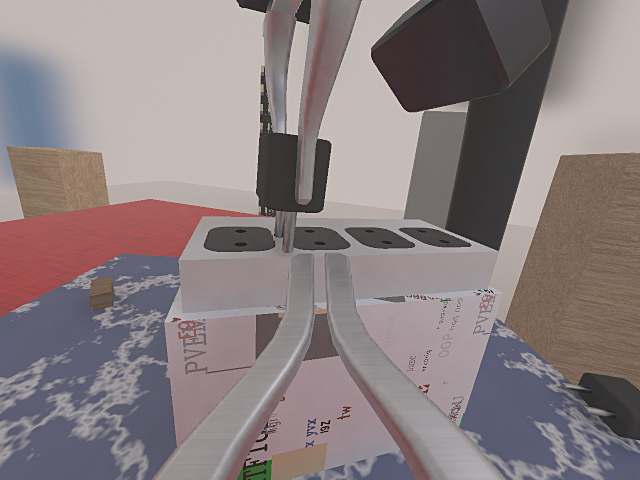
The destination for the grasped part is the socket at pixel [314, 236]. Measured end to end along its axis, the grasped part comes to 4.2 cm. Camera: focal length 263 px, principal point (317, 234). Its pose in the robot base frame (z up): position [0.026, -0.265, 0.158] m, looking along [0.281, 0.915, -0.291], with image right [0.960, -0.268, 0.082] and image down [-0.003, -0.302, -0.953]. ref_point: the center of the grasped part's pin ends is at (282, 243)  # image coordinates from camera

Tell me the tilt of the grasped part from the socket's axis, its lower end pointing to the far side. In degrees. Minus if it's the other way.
-1

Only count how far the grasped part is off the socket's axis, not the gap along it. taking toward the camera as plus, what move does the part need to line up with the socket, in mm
-17 mm

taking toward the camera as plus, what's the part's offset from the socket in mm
+17 mm

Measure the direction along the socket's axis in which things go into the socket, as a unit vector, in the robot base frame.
[0.00, 0.00, -1.00]

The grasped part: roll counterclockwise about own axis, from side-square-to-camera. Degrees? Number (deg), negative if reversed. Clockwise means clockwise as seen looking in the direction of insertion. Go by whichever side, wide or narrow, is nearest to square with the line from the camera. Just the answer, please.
13

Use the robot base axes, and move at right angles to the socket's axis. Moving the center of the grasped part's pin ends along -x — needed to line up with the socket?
no

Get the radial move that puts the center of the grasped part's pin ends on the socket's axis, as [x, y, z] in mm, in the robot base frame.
[17.7, 13.7, 0.0]

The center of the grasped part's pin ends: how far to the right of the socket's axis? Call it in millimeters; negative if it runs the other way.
-14

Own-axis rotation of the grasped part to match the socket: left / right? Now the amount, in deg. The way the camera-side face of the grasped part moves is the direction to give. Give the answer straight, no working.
left, 2 degrees

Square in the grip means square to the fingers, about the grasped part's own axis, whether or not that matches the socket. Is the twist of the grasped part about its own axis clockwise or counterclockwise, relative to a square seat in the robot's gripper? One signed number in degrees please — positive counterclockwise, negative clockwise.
0

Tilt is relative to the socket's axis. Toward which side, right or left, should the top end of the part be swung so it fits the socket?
left

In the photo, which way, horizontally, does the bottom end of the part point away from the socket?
Left
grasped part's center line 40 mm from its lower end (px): (291, 144)
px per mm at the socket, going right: 2.0
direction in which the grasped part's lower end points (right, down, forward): [-0.12, 0.96, 0.27]
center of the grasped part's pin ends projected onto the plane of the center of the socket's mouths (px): (282, 247)
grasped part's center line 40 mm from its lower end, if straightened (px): (287, 144)
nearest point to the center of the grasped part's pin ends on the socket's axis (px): (314, 233)
